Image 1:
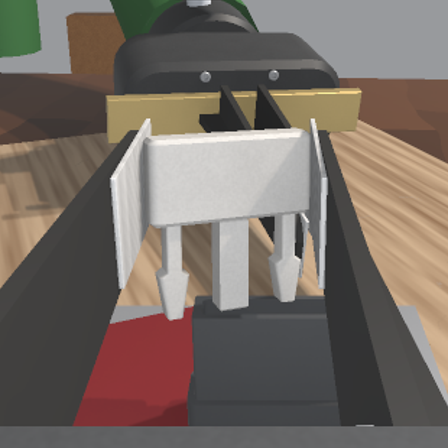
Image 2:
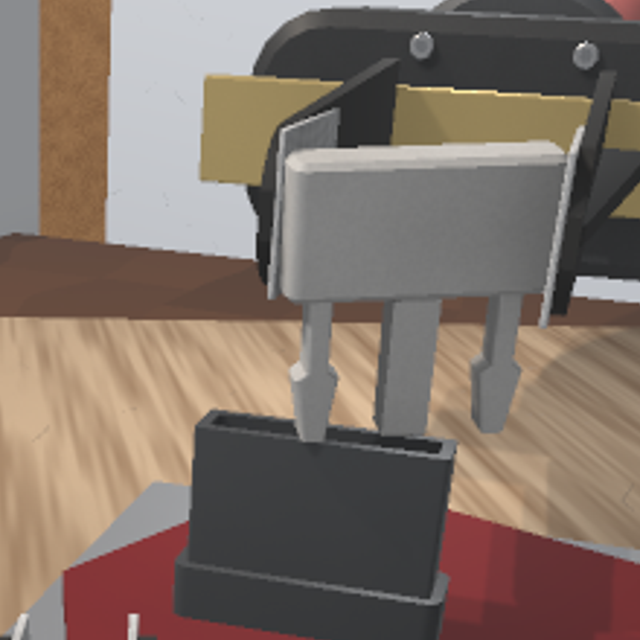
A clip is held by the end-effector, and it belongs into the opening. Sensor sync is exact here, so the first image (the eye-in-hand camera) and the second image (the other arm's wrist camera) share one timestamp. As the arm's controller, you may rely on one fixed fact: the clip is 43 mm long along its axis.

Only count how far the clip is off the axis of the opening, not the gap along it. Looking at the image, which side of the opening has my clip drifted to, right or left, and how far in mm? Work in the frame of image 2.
Right, 11.6 mm
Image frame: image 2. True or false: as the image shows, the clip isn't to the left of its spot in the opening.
True
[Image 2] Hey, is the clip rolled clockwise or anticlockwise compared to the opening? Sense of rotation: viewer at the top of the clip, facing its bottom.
Anticlockwise
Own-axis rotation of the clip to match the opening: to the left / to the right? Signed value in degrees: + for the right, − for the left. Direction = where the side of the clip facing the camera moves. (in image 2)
-23
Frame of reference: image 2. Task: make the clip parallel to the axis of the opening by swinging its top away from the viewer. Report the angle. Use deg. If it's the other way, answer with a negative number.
9
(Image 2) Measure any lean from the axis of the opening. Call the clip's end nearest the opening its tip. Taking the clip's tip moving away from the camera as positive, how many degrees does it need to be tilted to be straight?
-9°
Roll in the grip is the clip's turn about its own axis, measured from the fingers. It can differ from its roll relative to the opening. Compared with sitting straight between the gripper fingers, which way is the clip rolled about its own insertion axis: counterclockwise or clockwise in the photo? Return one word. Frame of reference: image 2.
counterclockwise
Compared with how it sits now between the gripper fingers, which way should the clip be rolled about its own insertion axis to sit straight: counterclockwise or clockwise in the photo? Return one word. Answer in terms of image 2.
clockwise
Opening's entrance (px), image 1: (276, 306)
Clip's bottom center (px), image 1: (230, 305)
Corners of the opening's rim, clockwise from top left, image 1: (202, 299), (349, 299), (352, 314), (200, 314)
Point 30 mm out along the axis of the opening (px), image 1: (276, 195)
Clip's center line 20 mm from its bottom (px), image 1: (229, 227)
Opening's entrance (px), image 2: (325, 433)
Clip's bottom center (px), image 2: (398, 429)
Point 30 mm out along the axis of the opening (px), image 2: (345, 240)
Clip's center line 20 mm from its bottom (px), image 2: (411, 308)
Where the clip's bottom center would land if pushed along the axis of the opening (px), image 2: (397, 438)
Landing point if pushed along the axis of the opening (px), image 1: (230, 311)
